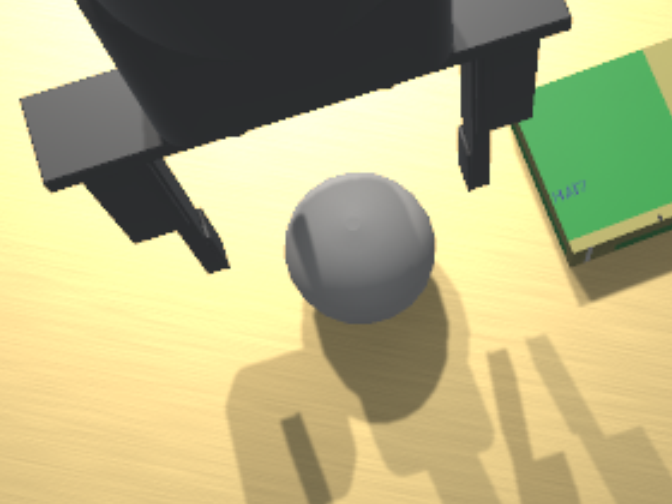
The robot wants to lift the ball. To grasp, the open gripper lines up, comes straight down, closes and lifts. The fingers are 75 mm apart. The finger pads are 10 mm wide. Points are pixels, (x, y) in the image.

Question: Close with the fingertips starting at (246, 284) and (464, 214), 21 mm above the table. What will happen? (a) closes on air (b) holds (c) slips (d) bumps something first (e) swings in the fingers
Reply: b
